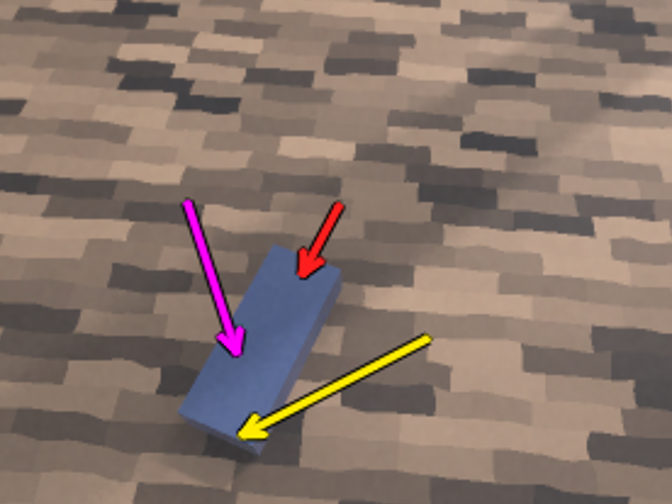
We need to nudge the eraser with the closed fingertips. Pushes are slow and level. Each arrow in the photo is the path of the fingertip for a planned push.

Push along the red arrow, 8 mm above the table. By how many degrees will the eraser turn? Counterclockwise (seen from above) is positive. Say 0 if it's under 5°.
0
